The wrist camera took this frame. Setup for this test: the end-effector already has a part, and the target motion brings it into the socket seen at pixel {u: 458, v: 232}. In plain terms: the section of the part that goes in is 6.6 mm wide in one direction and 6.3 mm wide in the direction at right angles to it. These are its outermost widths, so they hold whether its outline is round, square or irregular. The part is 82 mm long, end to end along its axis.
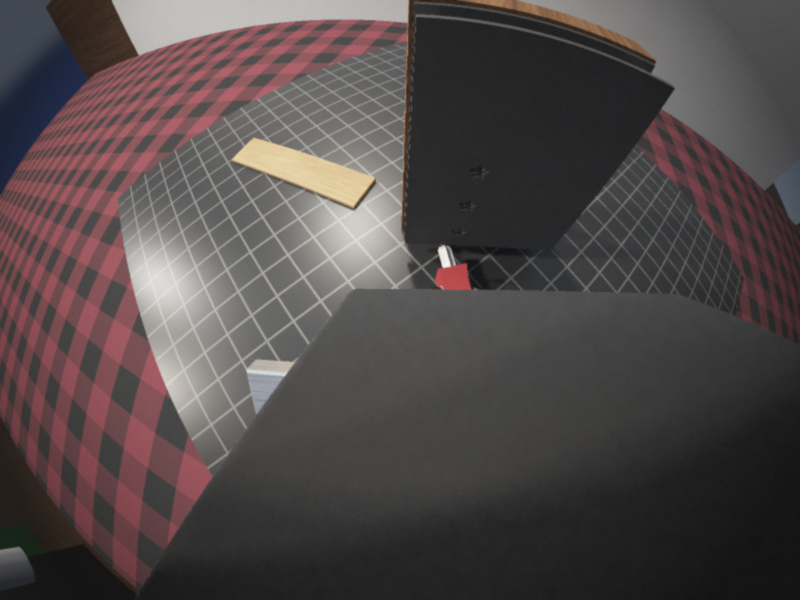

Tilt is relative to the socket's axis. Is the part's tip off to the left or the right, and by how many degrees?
The left, 12°
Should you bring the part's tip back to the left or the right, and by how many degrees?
The right, 12°
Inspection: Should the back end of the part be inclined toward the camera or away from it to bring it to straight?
The back end should be inclined 6° toward the camera.
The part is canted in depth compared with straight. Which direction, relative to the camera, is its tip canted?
Toward the camera
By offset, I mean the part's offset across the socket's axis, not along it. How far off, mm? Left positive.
8 mm
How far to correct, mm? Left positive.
-8 mm
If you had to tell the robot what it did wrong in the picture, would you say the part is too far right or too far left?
I'd say it's too far left.
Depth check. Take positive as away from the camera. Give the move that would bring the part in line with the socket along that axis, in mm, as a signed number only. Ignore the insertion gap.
-7
